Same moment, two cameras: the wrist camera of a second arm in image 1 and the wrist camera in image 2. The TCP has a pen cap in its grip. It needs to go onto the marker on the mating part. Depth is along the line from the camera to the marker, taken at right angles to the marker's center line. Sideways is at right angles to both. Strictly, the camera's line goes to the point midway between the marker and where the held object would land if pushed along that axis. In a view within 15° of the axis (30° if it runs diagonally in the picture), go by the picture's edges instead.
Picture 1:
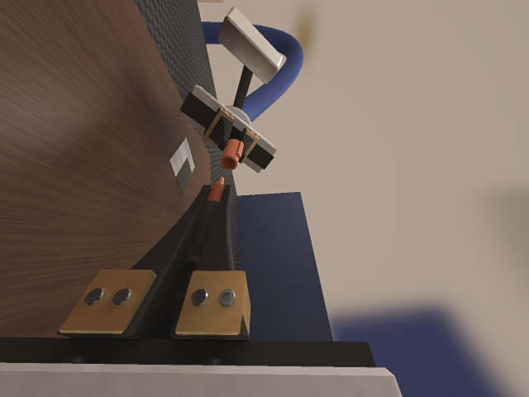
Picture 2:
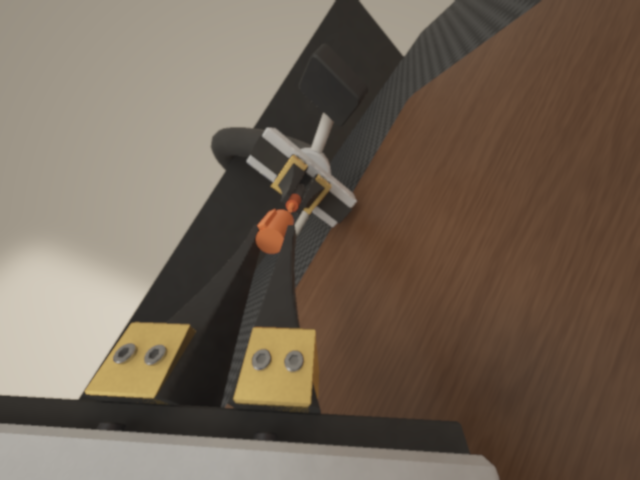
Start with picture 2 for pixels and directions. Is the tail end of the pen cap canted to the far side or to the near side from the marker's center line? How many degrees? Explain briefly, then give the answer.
Leading end at (282, 220)
20 mm back along its center line: (274, 234)
If it were straight, that would be at (275, 234)
The difference has a component of 0.5 px to the far side
At about 1.7 px/mm, that's 0.5 / 1.7 = 0.3 mm
Its tail end leans asin(0.3 / 20) = 1° that way, so its leading end points to the near side
So: 1 deg to the far side

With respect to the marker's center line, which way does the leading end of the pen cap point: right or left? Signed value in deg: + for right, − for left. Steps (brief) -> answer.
Leading end at (282, 220)
20 mm back along its center line: (274, 234)
If it were straight, that would be at (275, 234)
The difference has a component of 1.1 px left
At about 1.95 px/mm, that's 1.1 / 1.95 = 0.6 mm
Its tail end leans asin(0.6 / 20) = 2° that way, so its leading end points right
So: 2
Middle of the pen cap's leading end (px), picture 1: (228, 163)
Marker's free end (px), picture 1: (221, 178)
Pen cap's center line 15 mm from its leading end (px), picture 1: (231, 153)
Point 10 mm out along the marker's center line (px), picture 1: (224, 169)
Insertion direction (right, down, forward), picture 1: [-0.01, 0.70, -0.72]
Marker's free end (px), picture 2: (289, 210)
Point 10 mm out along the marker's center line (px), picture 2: (287, 215)
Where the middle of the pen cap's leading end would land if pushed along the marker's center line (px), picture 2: (287, 210)
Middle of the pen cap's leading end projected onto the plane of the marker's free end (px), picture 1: (223, 179)

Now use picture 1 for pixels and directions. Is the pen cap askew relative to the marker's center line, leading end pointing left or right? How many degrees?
2 deg left
